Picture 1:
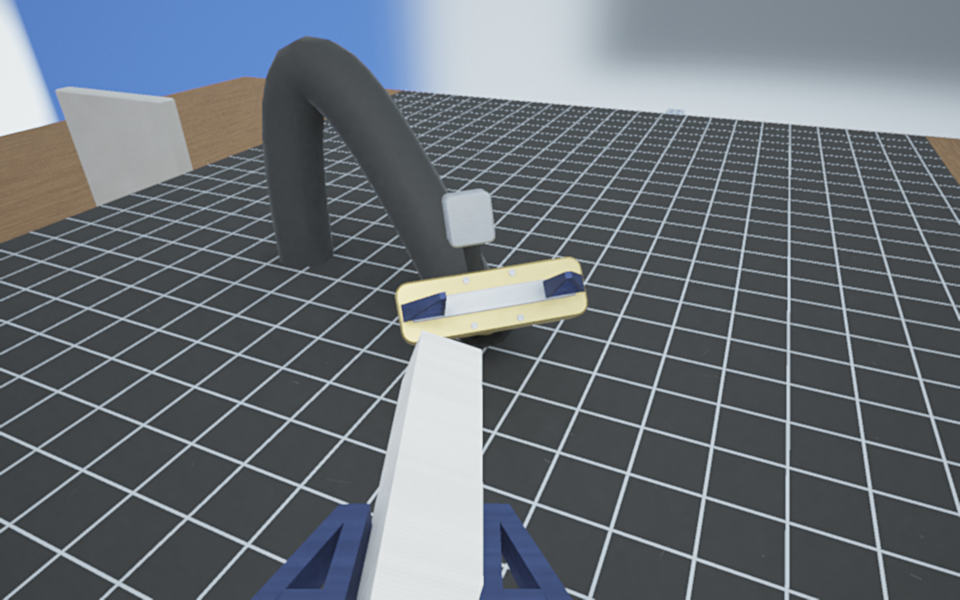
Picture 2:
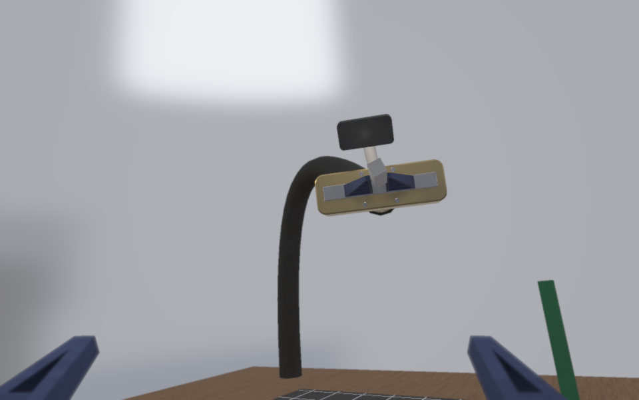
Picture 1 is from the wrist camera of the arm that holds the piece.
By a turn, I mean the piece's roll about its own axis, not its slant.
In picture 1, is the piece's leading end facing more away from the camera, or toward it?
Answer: Away
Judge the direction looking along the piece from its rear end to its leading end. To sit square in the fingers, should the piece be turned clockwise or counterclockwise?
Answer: Counterclockwise
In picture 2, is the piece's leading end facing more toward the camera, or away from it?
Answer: Toward
